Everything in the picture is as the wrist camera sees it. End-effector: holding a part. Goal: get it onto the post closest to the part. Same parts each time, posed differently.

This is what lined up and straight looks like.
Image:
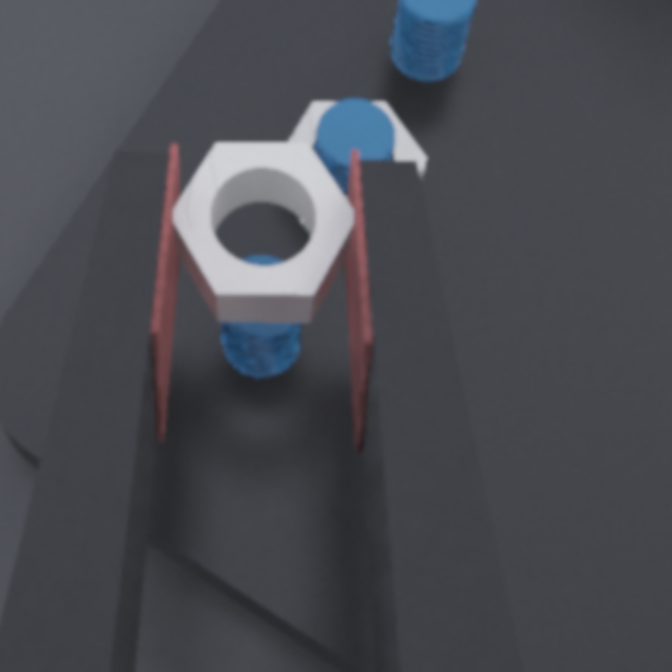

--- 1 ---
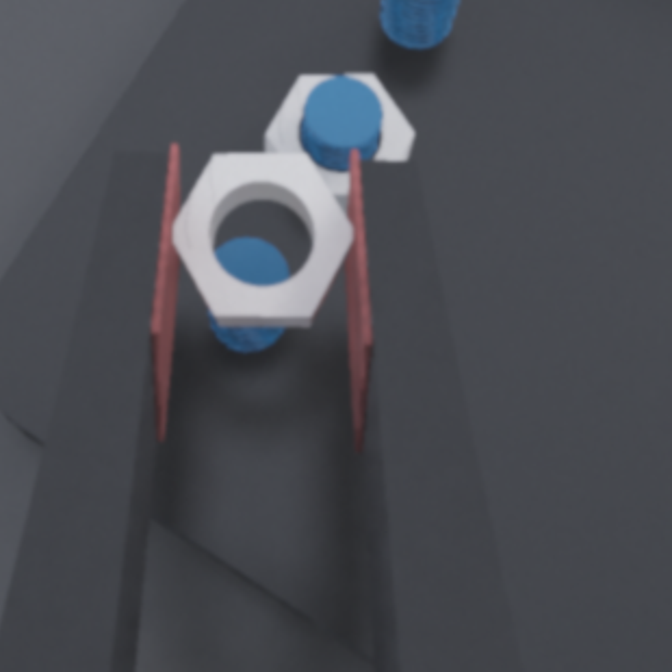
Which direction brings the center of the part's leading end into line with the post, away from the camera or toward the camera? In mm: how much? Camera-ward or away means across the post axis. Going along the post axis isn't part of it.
Away, 0.3 mm
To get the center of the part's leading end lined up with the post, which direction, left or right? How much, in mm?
Left, 1.7 mm
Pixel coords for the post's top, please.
[247, 277]

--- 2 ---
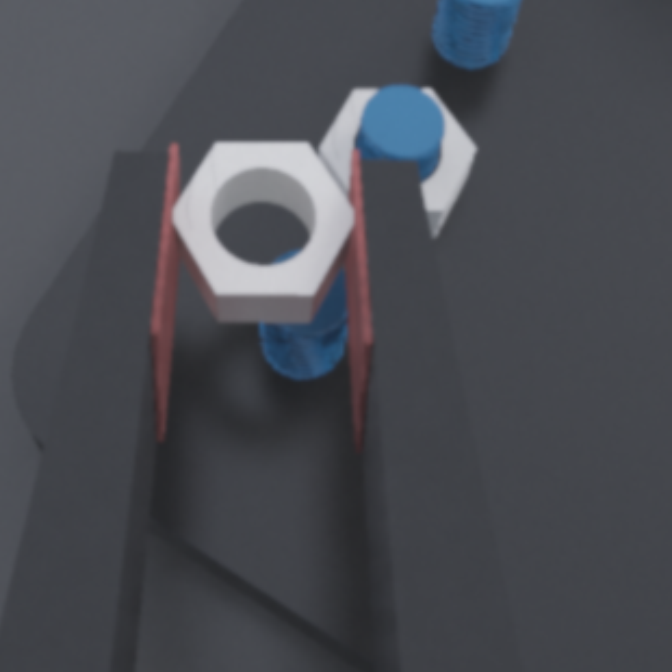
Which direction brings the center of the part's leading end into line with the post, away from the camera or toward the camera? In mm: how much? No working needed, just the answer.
Toward, 2.0 mm
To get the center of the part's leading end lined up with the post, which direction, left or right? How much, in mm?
Right, 4.9 mm
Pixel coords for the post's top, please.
[306, 291]

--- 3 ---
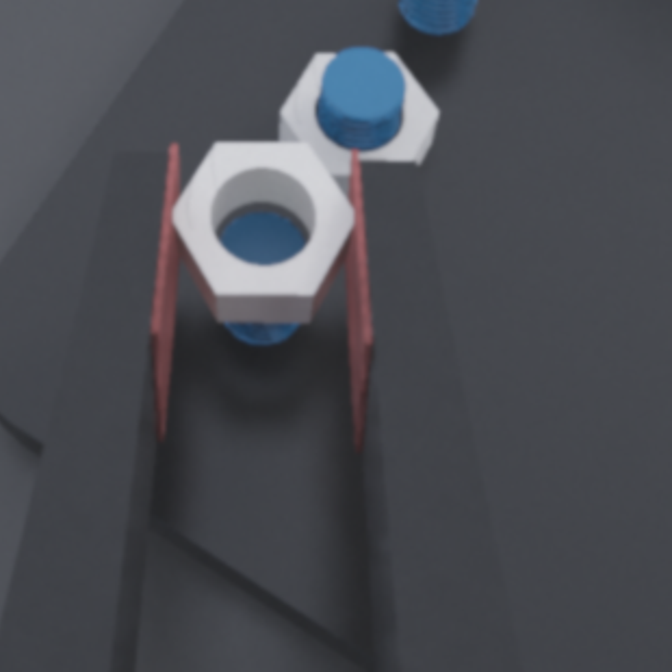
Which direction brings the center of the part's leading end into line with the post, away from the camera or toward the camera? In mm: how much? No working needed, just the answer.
0.0 mm
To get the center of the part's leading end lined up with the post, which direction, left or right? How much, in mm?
0.0 mm
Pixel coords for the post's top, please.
[262, 253]
